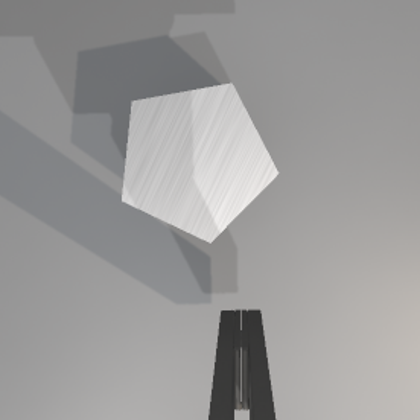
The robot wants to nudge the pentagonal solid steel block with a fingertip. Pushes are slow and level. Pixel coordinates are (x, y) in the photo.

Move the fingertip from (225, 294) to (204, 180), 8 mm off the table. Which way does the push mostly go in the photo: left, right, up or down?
up

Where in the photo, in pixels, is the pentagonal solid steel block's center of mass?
(199, 160)

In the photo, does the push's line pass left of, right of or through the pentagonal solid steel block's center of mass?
Through it

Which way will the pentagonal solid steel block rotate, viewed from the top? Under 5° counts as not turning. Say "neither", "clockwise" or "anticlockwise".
neither
